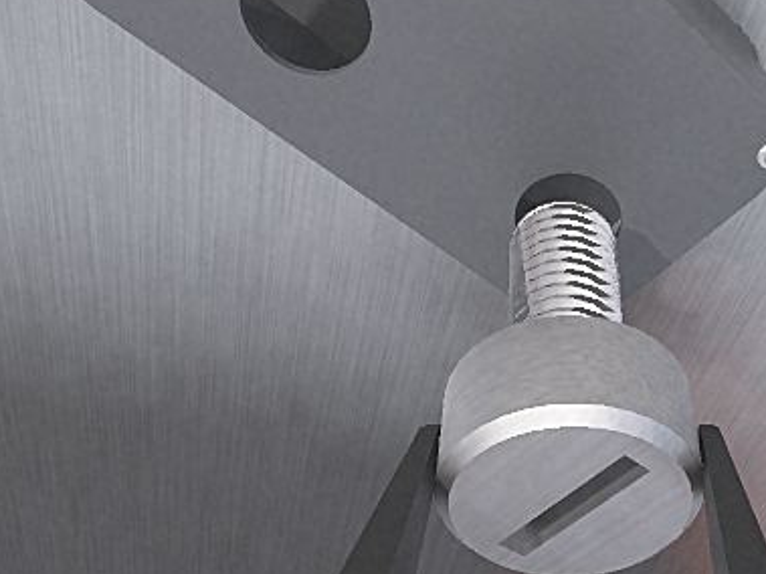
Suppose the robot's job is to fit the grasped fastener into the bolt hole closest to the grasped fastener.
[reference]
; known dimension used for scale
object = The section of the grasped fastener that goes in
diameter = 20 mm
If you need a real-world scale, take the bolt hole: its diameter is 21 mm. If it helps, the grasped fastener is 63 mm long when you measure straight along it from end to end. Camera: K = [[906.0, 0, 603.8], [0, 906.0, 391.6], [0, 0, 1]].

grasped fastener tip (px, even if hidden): (563, 242)
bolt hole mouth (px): (568, 220)
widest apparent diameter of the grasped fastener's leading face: 96 px
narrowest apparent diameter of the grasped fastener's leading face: 79 px
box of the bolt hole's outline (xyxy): [514, 173, 621, 262]
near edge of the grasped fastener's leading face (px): (564, 201)
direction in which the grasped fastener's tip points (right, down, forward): [-0.05, -0.71, 0.70]
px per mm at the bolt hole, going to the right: 5.1
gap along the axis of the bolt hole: 8.7 mm
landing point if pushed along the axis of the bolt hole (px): (564, 216)
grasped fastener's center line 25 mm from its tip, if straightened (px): (561, 330)

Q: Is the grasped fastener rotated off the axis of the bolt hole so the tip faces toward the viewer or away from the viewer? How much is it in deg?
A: 0°

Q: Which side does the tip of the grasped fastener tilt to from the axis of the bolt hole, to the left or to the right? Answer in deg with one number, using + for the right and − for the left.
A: -2

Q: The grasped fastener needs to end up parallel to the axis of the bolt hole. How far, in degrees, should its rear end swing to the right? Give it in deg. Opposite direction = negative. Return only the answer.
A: -2
